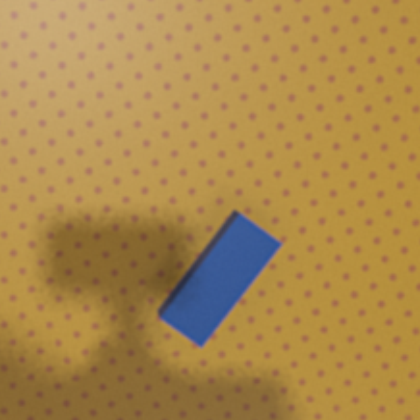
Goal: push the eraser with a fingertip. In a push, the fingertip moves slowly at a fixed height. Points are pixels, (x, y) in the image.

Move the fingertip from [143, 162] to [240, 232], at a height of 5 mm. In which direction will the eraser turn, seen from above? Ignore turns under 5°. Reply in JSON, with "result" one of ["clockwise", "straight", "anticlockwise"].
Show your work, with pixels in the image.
In the image, it goes mostly right.
The center of mass is at [218, 278].
The push's line passes above the center of mass.
Pushing right, above the center of mass, turns it clockwise.
Answer: {"result": "clockwise"}
